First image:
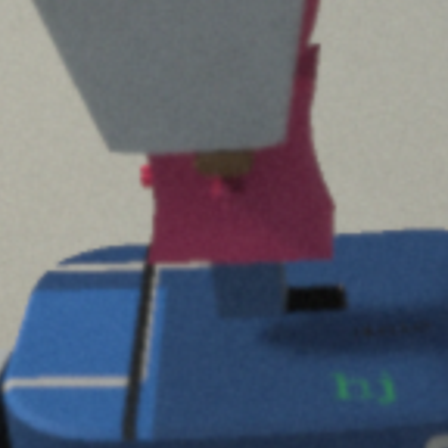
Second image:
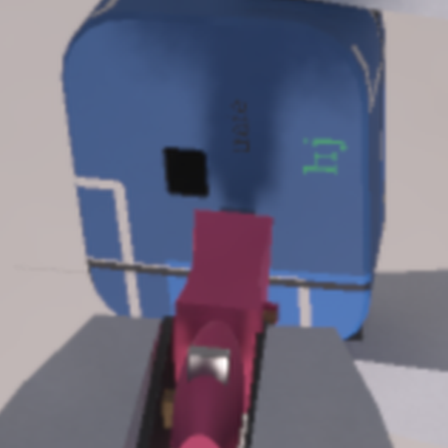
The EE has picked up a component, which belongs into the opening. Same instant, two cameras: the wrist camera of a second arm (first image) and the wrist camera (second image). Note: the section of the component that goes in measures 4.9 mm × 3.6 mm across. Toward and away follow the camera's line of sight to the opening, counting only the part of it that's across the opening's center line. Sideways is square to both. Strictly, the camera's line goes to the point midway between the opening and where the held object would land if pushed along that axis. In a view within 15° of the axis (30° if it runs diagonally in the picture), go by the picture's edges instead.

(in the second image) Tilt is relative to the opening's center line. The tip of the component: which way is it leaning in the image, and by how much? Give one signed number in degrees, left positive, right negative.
7.1°

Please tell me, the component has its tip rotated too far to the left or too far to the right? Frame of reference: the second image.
Too far to the left.

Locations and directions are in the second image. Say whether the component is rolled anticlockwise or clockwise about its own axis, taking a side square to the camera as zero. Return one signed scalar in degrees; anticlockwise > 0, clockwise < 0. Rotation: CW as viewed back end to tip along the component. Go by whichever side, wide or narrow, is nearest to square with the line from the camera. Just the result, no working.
+4.4

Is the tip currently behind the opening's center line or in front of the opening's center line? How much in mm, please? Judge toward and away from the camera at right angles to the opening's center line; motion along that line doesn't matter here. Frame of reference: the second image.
behind, 1.8 mm

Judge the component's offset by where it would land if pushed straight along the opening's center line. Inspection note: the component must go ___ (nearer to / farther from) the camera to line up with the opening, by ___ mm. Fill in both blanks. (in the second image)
Nearer to, 1.8 mm

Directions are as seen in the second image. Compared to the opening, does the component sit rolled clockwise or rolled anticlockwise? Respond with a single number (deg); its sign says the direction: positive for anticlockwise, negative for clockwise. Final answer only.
-6.2

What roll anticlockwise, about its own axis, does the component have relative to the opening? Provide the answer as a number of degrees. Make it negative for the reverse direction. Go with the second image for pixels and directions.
-6.2
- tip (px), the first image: [253, 304]
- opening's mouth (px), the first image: [309, 298]
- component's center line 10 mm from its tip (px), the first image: [238, 190]
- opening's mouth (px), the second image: [186, 172]
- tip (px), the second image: [237, 226]
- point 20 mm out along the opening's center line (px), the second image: [129, 292]
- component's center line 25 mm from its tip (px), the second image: [210, 406]
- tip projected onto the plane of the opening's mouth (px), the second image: [242, 212]
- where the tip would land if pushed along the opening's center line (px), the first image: [256, 336]

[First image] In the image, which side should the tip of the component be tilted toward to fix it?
Left
